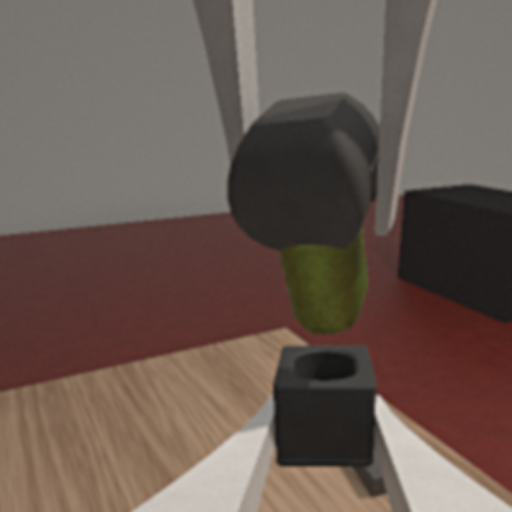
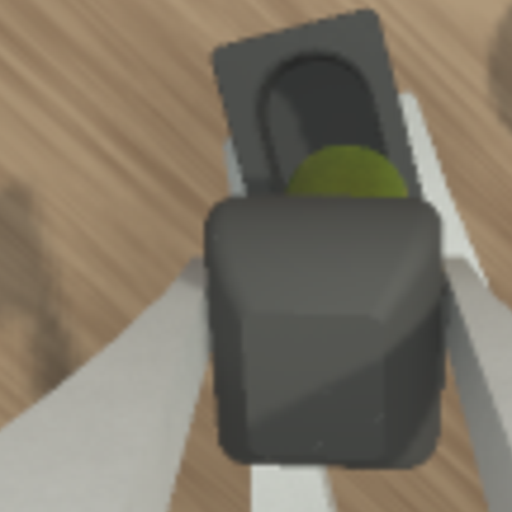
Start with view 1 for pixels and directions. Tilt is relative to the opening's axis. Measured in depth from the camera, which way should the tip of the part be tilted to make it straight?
Toward the camera
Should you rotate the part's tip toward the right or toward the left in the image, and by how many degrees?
Toward the left, 8°
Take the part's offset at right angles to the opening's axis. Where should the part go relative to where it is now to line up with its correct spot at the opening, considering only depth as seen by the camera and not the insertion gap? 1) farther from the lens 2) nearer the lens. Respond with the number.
1
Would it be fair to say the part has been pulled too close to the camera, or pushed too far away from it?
pulled
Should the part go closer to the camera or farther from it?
Farther
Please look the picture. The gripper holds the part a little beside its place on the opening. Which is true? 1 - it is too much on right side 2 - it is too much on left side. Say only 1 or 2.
1
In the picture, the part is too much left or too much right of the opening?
Too much right
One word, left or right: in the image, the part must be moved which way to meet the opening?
left
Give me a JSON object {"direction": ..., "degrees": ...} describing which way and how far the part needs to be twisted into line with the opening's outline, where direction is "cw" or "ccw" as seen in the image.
{"direction": "ccw", "degrees": 14}
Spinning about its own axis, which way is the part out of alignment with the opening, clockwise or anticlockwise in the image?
It's out clockwise.
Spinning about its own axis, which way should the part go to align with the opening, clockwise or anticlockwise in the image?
It should go anticlockwise.
